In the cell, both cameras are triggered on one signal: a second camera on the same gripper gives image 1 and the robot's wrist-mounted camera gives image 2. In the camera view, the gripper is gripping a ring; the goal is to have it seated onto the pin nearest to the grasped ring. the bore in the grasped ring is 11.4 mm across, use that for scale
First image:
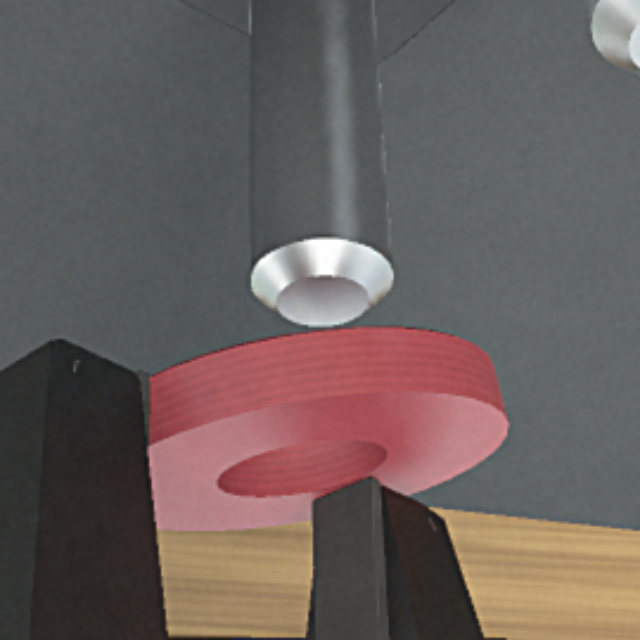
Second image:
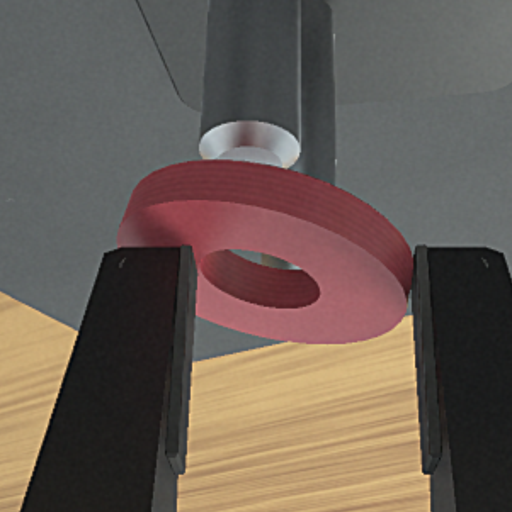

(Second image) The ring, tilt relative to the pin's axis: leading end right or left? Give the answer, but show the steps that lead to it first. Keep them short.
Leading end at (271, 240)
10 mm back along its center line: (244, 336)
If it were straight, that would be at (269, 339)
The difference has a component of 24.9 px left
At about 11.23 px/mm, that's 24.9 / 11.23 = 2.2 mm
Its back end leans asin(2.2 / 10) = 13° that way, so its leading end points right
Final answer: right
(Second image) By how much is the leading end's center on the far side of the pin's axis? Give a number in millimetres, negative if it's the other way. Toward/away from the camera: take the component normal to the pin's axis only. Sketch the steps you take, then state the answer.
The second image: leading end at (271, 240), pin at (249, 164)
The first image: leading end at (291, 409), pin at (322, 301)
Let g be the gap along the axis, d the offset away from the second image's camera, and s the offset to the right in the second image
s ≈ 2.3 mm
In the second image it looks 7.1 mm out along the axis: 0.84 g + 0.54 d - 0.01 s = 7.1
In the first image it looks 7.1 mm out along the axis: 0.84 g - 0.34 d - 0.43 s = 7.1
Solving: g = 9.2 mm, d = -1.1 mm
Final answer: -1.1
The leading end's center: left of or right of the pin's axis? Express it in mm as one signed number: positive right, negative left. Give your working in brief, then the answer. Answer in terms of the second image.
Leading end at (271, 240), pin at (249, 164)
Gap along the axis ≈ 9.2 mm
Pushed straight on, it lands at (272, 159)
Its miss has a component of 23.3 px right
Scale that way ≈ 10.05 px/mm
Offset = 23.3 / 10.05 = 2.3 mm
Final answer: +2.3
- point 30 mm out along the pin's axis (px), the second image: (238, 463)
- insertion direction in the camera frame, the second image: [0.00, -0.86, 0.51]
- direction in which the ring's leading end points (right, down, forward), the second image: [0.22, -0.84, 0.50]
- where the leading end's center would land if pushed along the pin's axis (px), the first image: (288, 294)
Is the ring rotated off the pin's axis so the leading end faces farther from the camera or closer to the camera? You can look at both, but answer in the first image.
closer
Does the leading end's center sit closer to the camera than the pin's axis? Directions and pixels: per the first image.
yes
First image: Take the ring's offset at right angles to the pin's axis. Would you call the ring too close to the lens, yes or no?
Yes
